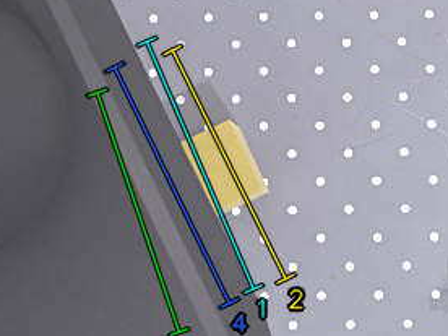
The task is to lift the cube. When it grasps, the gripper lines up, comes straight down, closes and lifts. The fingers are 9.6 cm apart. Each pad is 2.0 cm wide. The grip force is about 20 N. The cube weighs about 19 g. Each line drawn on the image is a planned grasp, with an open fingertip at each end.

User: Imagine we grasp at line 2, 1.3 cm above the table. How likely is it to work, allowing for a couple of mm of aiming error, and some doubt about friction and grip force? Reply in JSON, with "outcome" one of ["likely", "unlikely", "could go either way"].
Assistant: {"outcome": "likely"}
